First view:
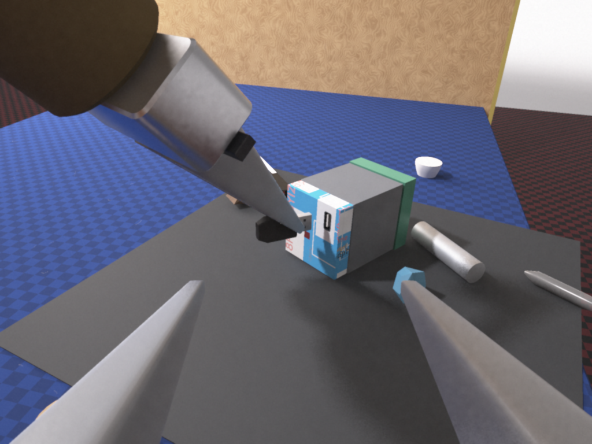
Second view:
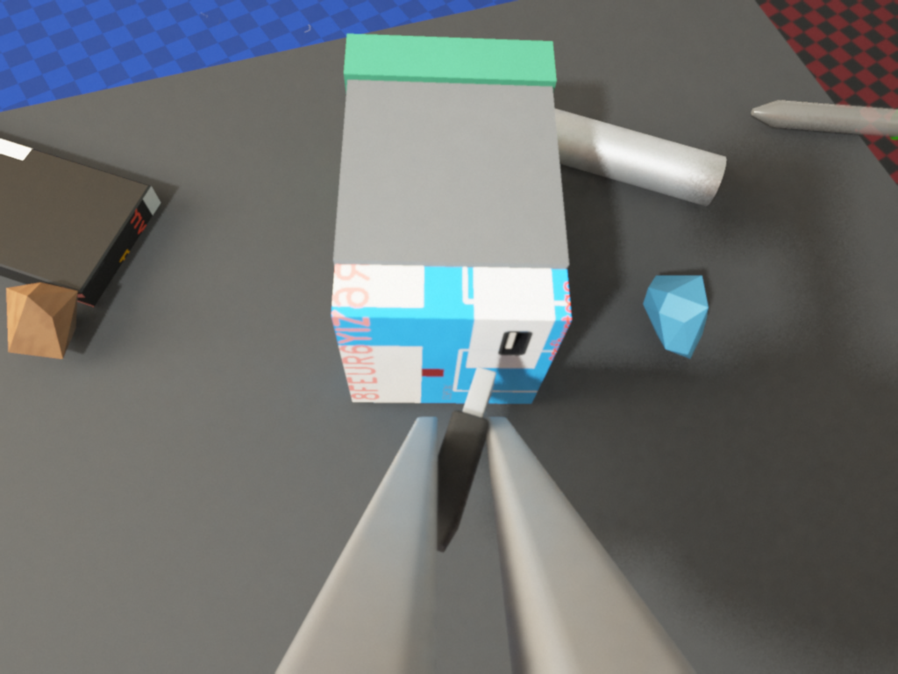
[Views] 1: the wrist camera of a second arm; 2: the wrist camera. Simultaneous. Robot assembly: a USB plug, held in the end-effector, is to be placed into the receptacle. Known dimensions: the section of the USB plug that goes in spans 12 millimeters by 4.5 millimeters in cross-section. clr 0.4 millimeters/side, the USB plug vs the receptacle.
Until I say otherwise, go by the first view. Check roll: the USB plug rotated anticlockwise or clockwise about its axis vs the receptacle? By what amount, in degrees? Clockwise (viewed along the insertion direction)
2° anticlockwise

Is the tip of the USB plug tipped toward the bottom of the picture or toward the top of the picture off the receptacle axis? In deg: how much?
11° down

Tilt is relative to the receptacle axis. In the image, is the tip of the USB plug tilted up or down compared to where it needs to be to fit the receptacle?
down

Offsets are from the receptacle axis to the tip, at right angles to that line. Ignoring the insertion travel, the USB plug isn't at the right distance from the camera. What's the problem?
It's too far from the camera.

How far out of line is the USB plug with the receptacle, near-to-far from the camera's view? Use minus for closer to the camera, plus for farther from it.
+5.5 mm

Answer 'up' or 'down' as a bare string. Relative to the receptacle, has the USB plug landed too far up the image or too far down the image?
up

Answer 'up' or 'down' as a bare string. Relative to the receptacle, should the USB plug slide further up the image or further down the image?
down

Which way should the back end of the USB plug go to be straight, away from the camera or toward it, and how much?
Toward the camera, 15 degrees.

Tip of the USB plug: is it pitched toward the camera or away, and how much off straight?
Toward, 15°
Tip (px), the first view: (310, 220)
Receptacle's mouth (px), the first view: (327, 221)
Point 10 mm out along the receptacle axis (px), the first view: (317, 225)
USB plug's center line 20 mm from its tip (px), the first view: (284, 226)
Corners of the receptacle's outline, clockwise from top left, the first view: (325, 212), (330, 214), (329, 230), (324, 228)
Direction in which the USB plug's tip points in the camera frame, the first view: [0.91, -0.18, 0.37]
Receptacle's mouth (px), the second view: (514, 343)
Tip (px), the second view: (485, 378)
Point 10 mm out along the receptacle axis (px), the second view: (516, 382)
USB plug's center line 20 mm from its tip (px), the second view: (459, 458)
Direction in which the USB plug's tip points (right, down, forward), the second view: [0.31, -0.86, 0.41]
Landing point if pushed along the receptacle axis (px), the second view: (484, 342)
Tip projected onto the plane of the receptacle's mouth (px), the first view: (319, 217)

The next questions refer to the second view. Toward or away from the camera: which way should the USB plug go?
Away from the camera

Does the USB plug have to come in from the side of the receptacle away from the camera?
No
